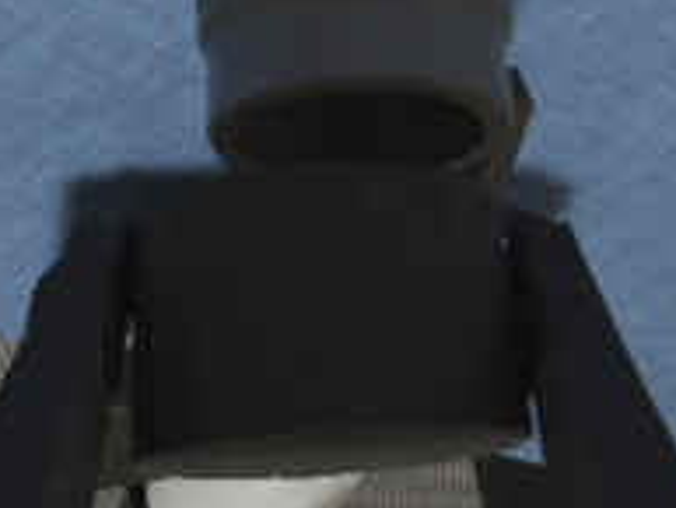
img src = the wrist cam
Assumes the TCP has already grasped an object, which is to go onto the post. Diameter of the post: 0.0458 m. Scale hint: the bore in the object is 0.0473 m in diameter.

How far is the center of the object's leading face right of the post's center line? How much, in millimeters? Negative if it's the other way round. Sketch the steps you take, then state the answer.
Leading end at (317, 222), post at (360, 140)
Gap along the axis ≈ 12.3 mm
Pushed straight on, it lands at (315, 137)
Its miss has a component of 45.2 px left
Scale that way ≈ 6.76 px/mm
Offset = 45.2 / 6.76 = 6.7 mm
Answer: -6.7
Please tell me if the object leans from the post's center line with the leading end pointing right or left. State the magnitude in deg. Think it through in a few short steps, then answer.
Leading end at (317, 222)
20 mm back along its center line: (327, 375)
If it were straight, that would be at (322, 376)
The difference has a component of 5.3 px right
At about 7.61 px/mm, that's 5.3 / 7.61 = 0.7 mm
Its rear end leans asin(0.7 / 20) = 2° that way, so its leading end points left
Answer: 2 degrees left
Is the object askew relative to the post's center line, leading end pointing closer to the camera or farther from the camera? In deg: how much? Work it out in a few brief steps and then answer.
If it were straight, the object would be seen about 74° from end-on
It's seen about 74° from end-on
Its rear end leans 74 - 74 = 0°
Answer: 0 degrees
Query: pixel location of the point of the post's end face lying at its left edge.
(213, 146)
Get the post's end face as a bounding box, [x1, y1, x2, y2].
[212, 83, 508, 185]
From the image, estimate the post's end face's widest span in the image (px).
296
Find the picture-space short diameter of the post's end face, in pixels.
102
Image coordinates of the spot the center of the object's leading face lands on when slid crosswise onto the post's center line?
(365, 223)
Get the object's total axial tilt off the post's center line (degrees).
2
